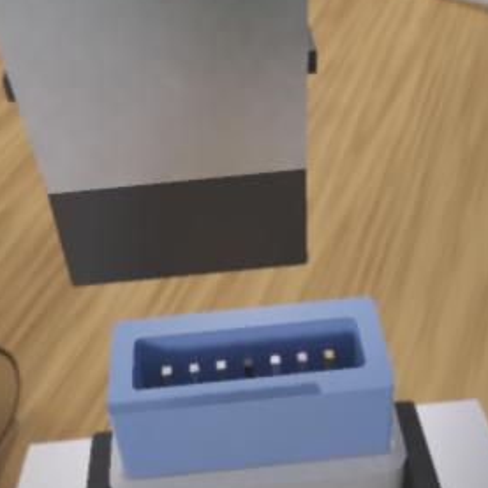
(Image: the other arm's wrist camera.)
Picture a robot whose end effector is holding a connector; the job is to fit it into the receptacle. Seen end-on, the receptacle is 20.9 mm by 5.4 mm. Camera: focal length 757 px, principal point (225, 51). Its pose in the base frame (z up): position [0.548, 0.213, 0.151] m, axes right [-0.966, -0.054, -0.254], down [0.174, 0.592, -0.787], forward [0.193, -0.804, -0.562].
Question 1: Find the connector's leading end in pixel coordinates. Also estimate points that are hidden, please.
(189, 256)

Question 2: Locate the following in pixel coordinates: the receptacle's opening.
(247, 352)

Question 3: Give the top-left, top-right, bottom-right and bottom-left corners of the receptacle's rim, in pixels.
(133, 338), (355, 316), (367, 366), (131, 390)

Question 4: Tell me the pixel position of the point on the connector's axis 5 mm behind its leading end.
(184, 215)

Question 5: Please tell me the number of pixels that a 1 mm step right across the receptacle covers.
11.0

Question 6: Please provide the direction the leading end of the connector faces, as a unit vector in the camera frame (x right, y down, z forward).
[0.07, 0.84, 0.55]

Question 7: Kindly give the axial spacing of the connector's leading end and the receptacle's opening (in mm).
8.9

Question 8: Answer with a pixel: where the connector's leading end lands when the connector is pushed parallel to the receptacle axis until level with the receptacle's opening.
(199, 320)

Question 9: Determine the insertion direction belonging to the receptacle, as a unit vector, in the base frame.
[0.18, 0.05, -0.98]

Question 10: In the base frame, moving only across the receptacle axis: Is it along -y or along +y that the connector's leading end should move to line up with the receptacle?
+y

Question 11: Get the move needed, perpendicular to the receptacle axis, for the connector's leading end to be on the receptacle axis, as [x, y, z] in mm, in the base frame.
[-4.6, 3.4, -0.7]

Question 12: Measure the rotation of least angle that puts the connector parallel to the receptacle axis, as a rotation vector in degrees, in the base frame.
[0, 0, 0]

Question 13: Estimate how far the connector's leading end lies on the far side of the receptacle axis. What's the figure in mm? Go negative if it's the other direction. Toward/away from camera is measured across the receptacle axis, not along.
4.2

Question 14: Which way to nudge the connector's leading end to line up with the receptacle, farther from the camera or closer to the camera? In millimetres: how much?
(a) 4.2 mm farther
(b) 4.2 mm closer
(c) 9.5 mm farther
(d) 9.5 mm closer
b
